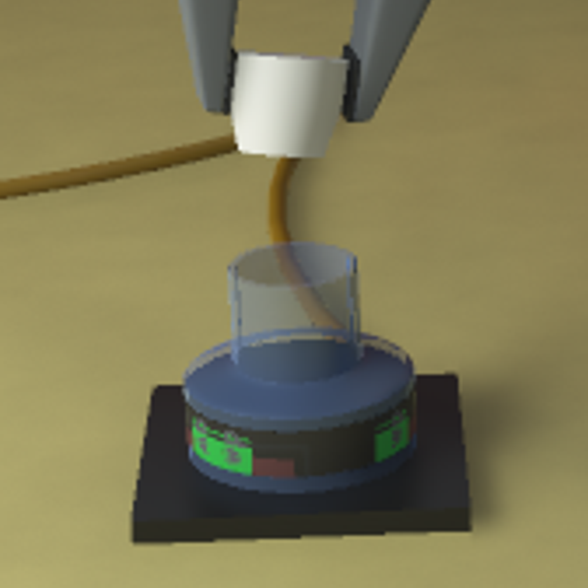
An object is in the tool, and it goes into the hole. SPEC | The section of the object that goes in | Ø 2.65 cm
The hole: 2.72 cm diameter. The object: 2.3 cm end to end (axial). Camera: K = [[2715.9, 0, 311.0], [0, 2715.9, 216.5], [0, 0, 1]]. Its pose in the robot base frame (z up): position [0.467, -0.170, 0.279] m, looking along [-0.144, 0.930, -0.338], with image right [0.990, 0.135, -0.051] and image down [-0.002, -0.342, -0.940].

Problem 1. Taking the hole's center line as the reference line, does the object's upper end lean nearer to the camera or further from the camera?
further

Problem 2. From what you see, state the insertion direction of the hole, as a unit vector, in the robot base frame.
[0.00, 0.00, -1.00]

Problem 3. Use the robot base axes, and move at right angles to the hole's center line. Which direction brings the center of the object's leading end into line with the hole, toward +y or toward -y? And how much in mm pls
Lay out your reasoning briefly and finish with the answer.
Move to the right ≈ 1.1 mm, along [0.99, 0.16, 0.00]
Move further from the camera ≈ -2.1 mm, along [-0.16, 0.99, 0.00]
y: 1.1 × 0.16 + -2.1 × 0.99 = -1.9 mm
So: -y, 1.9 mm

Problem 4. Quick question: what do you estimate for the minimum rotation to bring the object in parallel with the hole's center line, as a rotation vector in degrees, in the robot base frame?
[15, -5, 0]

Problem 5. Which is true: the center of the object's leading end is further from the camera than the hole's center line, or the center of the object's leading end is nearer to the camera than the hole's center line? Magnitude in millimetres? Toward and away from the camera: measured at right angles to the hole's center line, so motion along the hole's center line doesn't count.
Can't tell exactly from this view: probably between 7.0 mm nearer and 4.0 mm further. A closer look or another angle would help.

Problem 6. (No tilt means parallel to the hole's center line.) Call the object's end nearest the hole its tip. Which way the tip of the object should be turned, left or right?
It should be turned to the right.

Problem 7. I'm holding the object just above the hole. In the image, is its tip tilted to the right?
No

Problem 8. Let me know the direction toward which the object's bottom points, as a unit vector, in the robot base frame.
[-0.09, -0.26, -0.96]

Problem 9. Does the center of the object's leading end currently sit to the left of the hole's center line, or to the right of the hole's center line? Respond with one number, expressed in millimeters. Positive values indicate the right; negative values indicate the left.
-1.1
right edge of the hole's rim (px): (349, 261)
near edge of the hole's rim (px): (293, 285)
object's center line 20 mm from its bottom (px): (287, 67)
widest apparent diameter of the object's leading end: 85 px
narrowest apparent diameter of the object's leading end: 6 px
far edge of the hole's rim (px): (291, 244)
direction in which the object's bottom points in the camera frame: [-0.07, 0.99, 0.09]
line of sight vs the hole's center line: 69°
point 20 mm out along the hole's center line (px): (287, 184)
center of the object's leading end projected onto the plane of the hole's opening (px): (287, 261)
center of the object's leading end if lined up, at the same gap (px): (286, 155)
